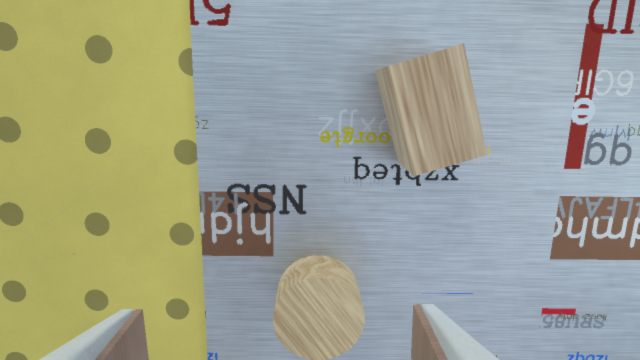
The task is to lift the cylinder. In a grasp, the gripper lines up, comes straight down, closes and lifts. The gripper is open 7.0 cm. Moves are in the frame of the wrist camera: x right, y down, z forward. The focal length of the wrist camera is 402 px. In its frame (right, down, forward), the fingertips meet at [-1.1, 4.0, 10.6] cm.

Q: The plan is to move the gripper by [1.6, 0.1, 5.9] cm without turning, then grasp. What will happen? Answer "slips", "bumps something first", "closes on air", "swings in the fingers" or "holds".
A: holds

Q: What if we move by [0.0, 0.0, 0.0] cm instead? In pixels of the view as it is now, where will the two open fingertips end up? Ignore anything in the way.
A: [145, 333] and [410, 329]

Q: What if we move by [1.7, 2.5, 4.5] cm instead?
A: [244, 355] and [430, 351]
